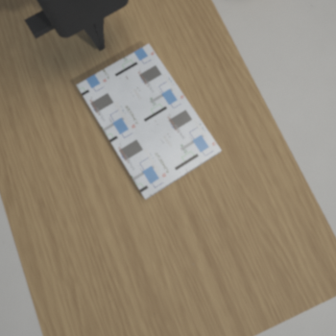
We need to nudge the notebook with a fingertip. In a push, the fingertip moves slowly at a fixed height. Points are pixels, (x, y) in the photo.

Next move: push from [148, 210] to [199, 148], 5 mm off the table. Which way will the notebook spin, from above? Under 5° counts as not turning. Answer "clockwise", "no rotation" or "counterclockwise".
counterclockwise
